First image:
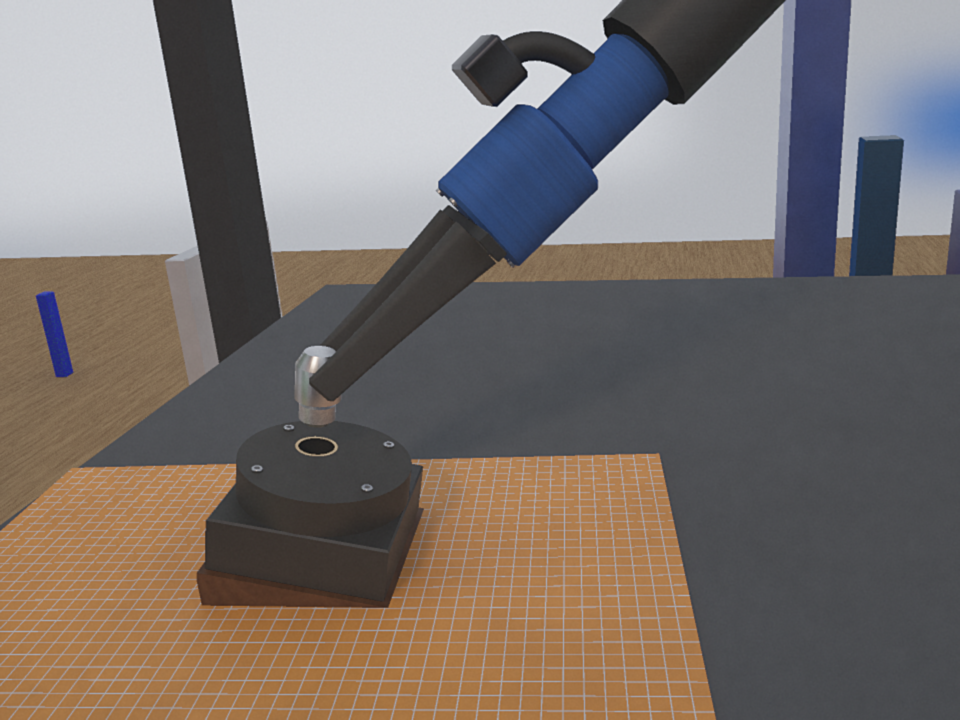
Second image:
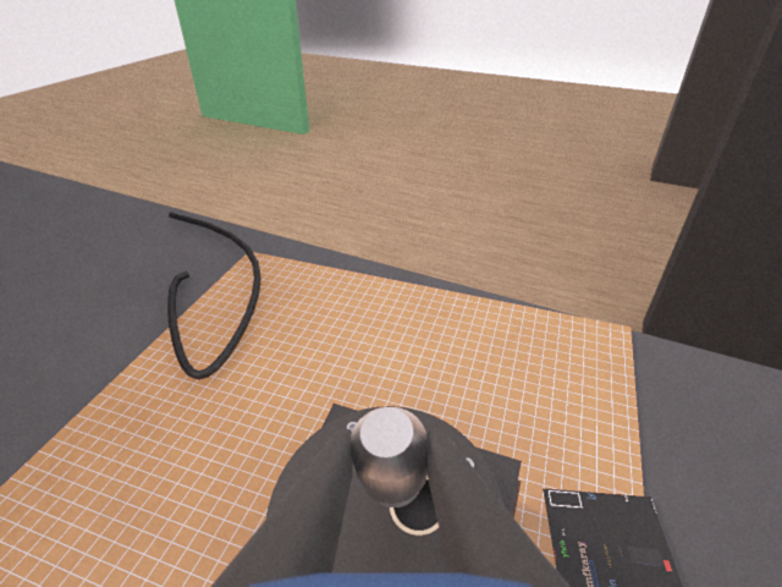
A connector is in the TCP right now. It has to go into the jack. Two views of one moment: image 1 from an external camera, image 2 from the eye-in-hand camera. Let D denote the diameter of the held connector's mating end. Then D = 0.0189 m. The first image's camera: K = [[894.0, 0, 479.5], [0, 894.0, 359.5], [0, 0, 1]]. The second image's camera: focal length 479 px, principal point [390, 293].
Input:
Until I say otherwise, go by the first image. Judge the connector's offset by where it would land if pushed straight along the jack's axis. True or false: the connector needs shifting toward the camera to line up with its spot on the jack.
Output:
False

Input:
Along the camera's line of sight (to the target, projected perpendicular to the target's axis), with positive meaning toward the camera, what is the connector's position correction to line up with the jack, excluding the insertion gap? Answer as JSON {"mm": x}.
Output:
{"mm": -7.8}

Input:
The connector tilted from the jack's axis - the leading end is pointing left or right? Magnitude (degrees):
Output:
right, 1°

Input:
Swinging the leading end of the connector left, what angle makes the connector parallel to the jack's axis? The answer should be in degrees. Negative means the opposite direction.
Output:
1

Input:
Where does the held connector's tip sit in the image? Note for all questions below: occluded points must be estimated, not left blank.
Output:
[316, 422]

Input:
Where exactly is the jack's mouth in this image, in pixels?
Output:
[316, 446]

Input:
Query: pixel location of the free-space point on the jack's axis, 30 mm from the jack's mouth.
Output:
[319, 395]

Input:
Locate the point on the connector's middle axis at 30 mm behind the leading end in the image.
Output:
[319, 368]

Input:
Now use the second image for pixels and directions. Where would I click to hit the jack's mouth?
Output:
[418, 503]

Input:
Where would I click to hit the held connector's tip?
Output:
[395, 482]

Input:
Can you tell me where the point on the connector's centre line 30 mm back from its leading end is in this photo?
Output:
[388, 445]

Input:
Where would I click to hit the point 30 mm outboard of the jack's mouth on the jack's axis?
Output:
[415, 473]

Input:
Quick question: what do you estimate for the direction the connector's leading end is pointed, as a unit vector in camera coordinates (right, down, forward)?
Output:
[0.07, 0.67, 0.74]

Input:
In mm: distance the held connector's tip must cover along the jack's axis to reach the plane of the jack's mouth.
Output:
18.2 mm

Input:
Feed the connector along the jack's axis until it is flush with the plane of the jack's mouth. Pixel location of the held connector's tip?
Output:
[398, 500]

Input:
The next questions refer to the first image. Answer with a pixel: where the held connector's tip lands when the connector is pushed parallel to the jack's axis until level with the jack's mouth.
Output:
[314, 453]
